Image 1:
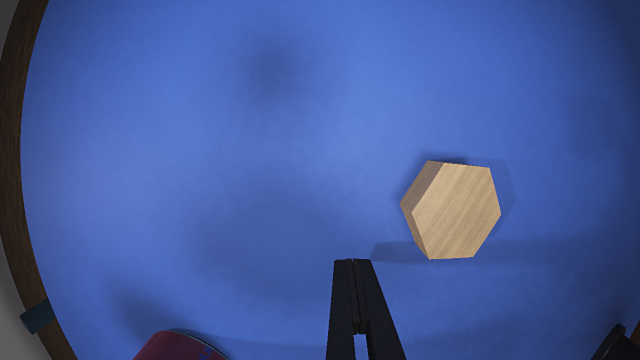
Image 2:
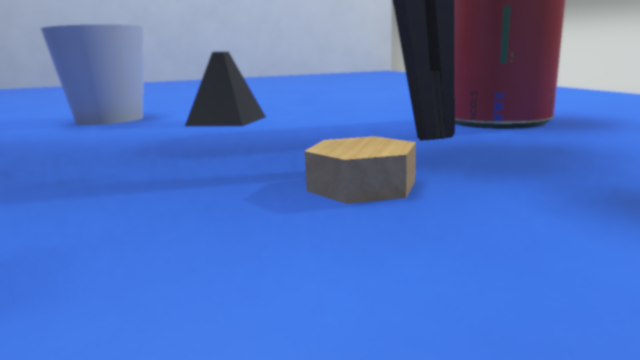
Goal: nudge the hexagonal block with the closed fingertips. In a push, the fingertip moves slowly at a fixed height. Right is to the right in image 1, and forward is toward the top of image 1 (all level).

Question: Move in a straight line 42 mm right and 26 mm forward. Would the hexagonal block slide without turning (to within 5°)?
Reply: No
